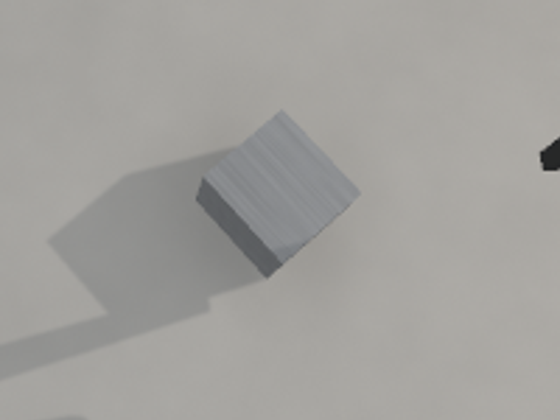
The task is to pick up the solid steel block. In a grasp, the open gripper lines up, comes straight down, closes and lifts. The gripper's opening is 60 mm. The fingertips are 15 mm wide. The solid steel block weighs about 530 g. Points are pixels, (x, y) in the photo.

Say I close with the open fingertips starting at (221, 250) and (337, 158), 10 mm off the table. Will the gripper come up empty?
No
